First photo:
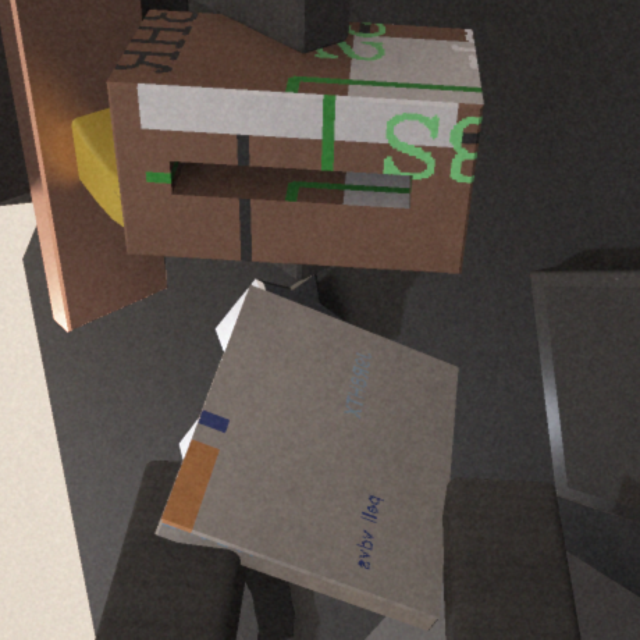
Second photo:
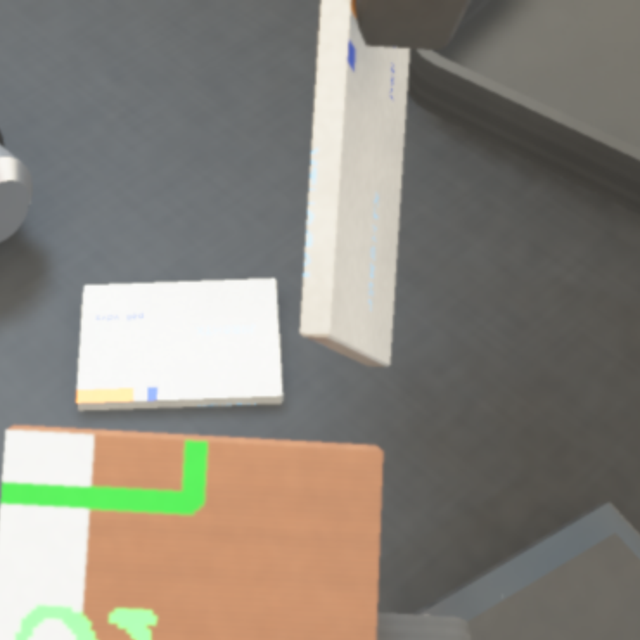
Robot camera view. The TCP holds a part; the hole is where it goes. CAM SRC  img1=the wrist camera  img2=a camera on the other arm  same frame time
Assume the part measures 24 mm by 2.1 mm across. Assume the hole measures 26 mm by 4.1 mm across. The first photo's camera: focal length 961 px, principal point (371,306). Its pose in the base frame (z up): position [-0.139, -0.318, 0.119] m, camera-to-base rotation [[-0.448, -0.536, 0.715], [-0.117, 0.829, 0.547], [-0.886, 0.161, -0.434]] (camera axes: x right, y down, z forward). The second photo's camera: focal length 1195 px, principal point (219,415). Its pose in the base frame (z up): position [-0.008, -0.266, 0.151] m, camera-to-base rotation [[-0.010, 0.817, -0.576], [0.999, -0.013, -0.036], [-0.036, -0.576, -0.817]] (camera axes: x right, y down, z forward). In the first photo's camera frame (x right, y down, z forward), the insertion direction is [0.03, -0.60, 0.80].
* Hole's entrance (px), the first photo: (291,185)
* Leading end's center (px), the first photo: (352,332)
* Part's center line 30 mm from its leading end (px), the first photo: (303,558)
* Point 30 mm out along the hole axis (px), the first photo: (257,365)
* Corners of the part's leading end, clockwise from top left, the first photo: (250,283), (458,366), (450,378), (244,297)
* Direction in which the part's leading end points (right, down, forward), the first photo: [0.12, -0.60, 0.79]
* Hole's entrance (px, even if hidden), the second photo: (194,462)
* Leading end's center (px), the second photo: (350,353)
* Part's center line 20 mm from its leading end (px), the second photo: (365,102)
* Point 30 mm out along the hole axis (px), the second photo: (216,62)
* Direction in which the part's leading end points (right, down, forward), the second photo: [-0.07, 1.00, -0.03]
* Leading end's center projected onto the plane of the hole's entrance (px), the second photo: (345,479)
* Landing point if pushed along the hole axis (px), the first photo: (356,278)

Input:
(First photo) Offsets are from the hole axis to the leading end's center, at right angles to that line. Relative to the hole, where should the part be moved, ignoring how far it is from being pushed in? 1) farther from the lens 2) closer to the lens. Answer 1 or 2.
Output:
2

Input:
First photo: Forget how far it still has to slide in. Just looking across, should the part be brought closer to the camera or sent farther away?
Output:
closer

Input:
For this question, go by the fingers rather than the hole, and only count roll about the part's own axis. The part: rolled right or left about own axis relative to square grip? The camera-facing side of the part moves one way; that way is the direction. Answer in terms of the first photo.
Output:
Right

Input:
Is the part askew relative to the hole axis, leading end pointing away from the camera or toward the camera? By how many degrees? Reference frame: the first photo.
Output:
Toward, 1 deg

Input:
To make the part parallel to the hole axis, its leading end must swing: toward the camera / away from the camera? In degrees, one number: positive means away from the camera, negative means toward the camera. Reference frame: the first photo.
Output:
1

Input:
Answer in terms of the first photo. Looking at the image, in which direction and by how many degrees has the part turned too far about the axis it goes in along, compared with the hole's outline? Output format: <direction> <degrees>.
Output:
clockwise 19
